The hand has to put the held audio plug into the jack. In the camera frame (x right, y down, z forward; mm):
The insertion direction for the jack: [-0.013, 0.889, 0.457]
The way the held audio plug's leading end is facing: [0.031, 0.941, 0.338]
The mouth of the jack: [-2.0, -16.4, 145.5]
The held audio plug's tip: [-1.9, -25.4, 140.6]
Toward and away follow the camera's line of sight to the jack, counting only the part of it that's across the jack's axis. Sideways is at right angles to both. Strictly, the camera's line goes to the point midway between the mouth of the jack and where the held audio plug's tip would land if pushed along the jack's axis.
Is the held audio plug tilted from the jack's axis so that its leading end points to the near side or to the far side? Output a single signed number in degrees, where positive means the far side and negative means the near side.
-7
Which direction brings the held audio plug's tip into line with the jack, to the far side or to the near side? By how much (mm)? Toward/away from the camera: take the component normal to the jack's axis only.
0 mm
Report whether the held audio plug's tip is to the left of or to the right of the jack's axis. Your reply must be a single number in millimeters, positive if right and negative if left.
0
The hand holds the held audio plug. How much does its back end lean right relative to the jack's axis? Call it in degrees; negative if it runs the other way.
-2
